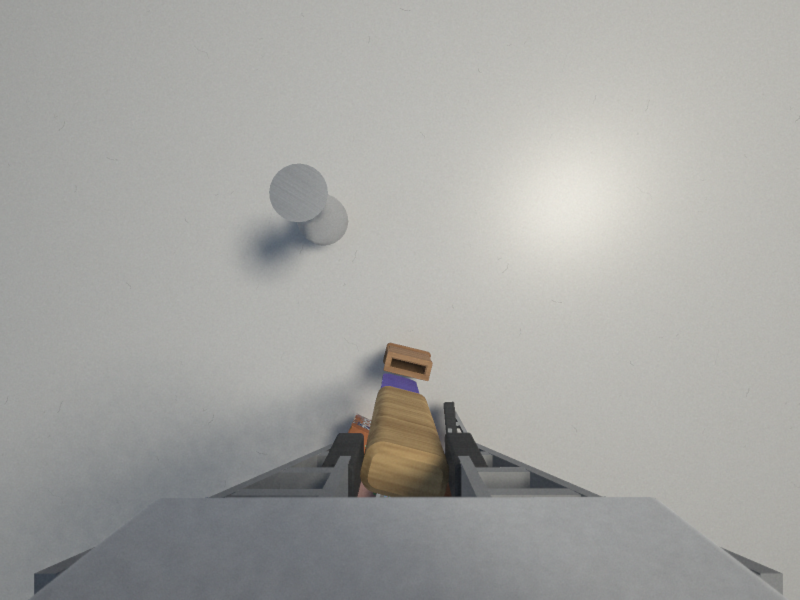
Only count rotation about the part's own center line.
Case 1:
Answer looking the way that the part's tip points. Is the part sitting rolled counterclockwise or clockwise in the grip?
clockwise
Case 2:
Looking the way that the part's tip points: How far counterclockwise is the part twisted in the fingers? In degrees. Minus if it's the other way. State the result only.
-15
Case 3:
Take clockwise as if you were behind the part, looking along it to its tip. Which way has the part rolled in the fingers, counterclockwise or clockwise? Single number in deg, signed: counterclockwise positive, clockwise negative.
-15
